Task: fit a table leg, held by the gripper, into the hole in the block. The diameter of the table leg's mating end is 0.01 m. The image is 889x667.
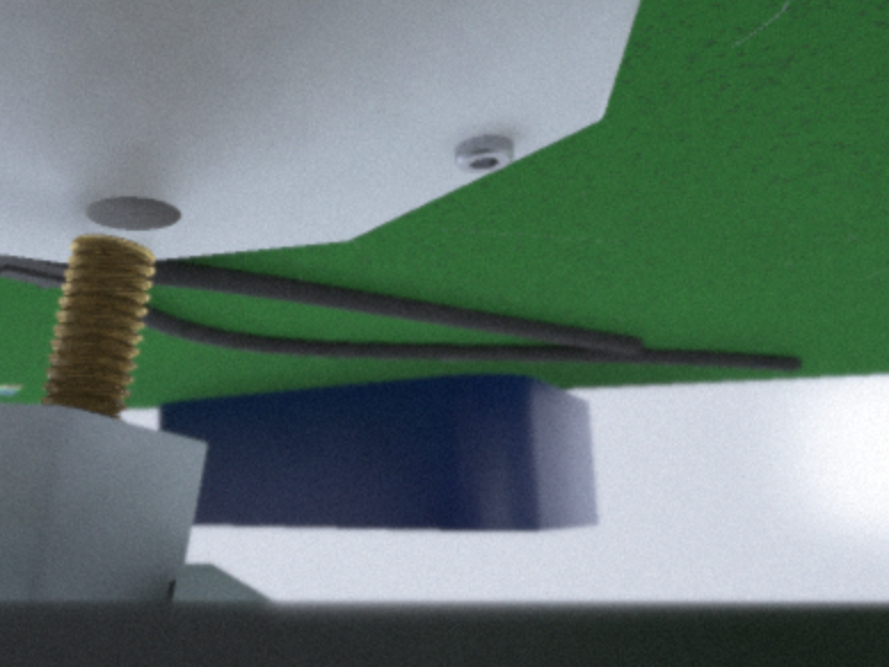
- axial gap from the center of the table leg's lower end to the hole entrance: 3.2 mm

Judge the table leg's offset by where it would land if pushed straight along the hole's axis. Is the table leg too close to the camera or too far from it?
Too far
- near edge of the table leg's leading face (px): (114, 235)
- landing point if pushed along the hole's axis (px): (115, 222)
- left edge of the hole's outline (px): (84, 212)
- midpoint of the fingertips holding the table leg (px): (52, 611)
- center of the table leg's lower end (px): (114, 248)

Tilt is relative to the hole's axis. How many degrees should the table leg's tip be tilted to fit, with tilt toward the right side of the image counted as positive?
-9°

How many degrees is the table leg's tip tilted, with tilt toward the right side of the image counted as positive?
9°
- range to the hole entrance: 9.2 cm
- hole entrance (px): (133, 214)
